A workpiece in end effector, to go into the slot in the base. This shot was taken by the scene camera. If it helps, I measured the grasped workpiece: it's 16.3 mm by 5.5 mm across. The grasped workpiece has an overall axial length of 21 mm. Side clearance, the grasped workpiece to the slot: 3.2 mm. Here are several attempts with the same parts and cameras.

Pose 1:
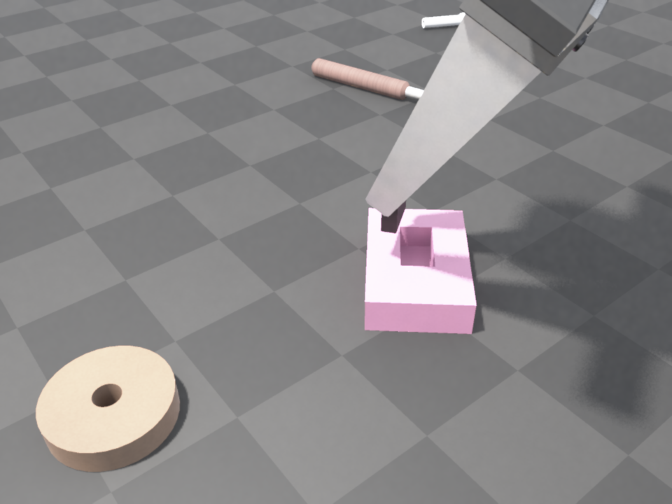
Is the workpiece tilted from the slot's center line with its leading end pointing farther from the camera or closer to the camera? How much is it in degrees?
2.7° closer
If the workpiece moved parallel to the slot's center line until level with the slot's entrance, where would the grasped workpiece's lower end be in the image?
(392, 245)
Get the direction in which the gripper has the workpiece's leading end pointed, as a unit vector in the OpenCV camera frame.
[0.01, 0.81, 0.59]

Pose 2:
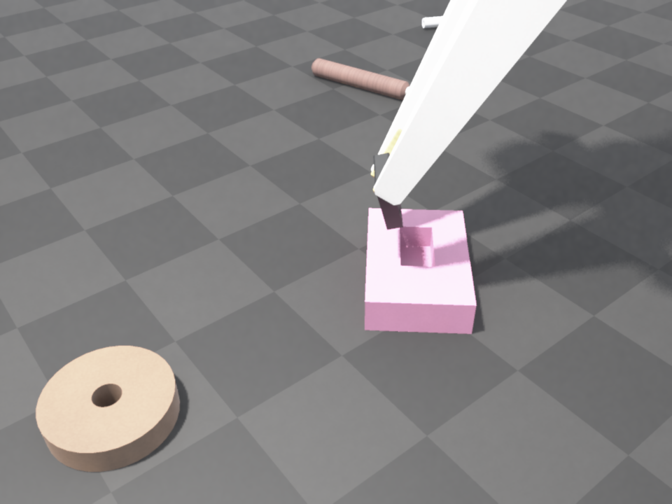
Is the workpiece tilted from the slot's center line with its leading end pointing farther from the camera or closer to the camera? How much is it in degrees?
9.8° farther
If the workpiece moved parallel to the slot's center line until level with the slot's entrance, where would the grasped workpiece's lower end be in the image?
(392, 246)
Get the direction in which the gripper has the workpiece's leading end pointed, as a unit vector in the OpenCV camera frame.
[0.25, 0.66, 0.71]

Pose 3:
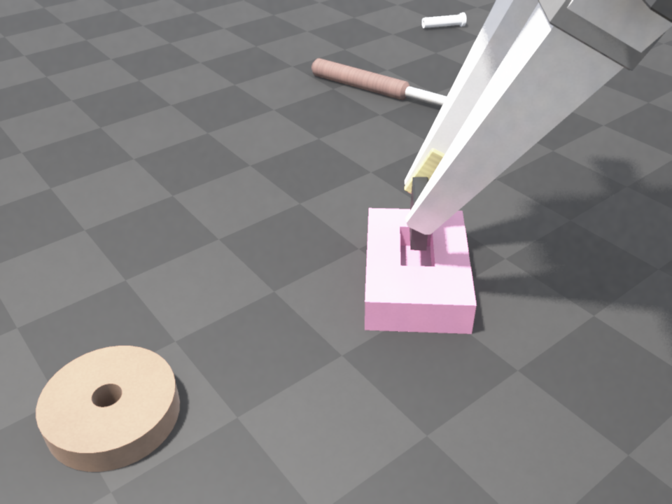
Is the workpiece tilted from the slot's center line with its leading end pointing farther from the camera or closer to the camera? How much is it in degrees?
0.0°
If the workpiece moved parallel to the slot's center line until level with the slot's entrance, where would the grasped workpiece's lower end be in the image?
(416, 245)
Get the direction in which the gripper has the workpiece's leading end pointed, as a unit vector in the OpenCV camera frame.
[0.01, 0.78, 0.63]

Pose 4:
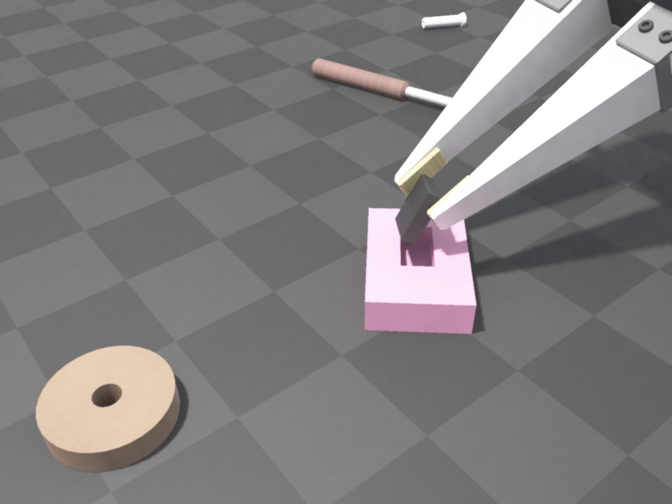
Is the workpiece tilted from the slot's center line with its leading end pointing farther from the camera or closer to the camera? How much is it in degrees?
14.8° closer
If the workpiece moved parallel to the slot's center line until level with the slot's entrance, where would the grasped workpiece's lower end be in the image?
(402, 242)
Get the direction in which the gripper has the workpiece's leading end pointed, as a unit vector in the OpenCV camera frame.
[-0.44, 0.79, 0.42]

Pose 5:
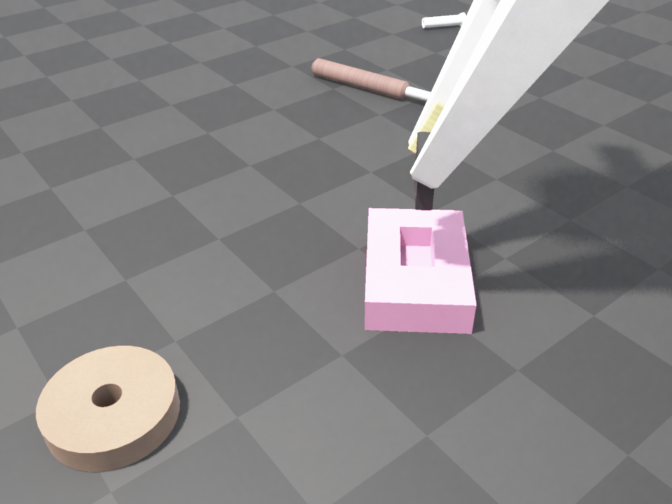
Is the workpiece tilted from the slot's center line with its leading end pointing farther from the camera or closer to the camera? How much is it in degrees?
0.2° closer
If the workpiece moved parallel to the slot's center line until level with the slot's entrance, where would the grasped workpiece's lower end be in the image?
(418, 250)
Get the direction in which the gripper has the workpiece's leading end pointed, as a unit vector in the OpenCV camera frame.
[0.01, 0.78, 0.62]

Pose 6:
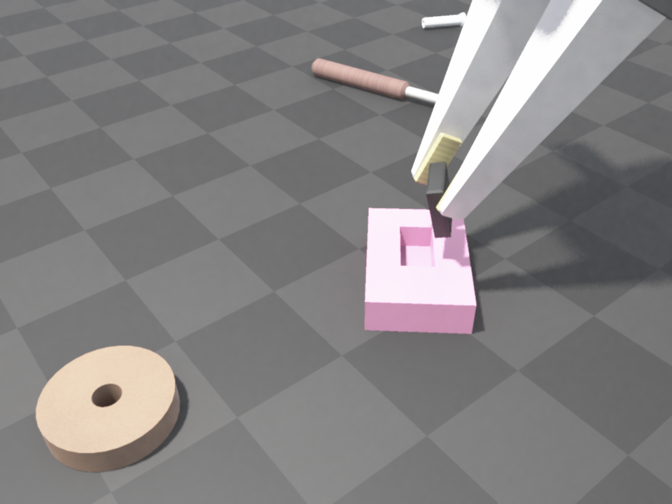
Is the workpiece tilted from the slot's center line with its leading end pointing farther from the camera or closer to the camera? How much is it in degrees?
5.1° farther
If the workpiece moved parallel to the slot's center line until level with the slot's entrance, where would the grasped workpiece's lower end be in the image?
(441, 247)
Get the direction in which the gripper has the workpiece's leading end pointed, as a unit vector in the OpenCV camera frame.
[0.24, 0.72, 0.65]

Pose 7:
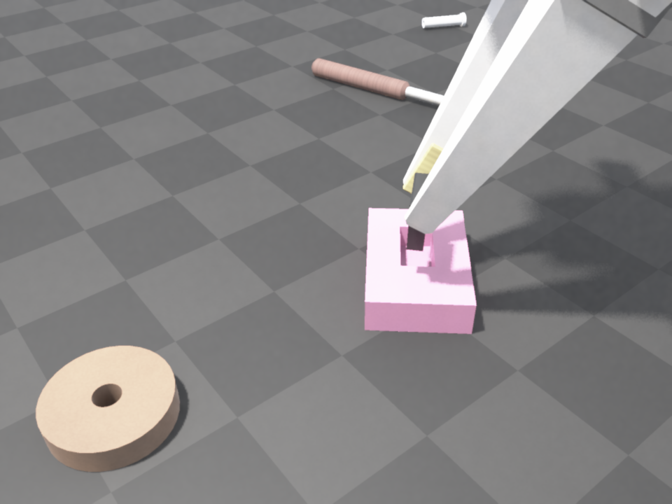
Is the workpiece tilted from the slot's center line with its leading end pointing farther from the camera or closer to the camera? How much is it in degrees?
5.7° farther
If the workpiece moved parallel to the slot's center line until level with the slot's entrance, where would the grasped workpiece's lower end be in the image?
(414, 261)
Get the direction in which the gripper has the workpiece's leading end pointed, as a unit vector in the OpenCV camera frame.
[0.02, 0.71, 0.70]

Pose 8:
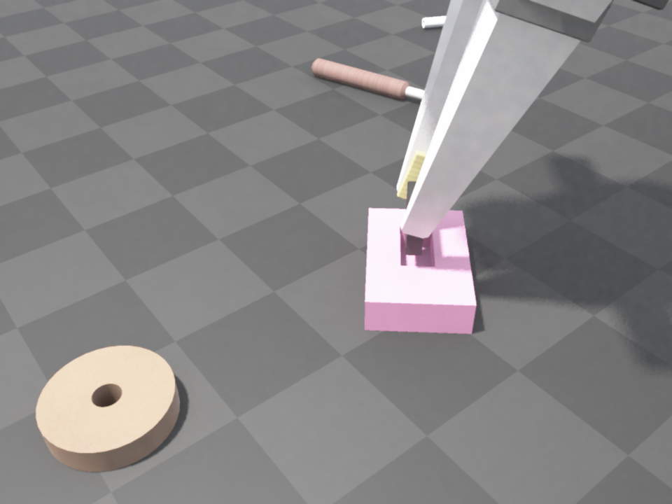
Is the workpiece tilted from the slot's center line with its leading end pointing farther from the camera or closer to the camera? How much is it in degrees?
0.1° farther
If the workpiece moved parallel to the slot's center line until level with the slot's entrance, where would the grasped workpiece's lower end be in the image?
(412, 249)
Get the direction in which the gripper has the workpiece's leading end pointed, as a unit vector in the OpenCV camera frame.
[0.02, 0.78, 0.63]
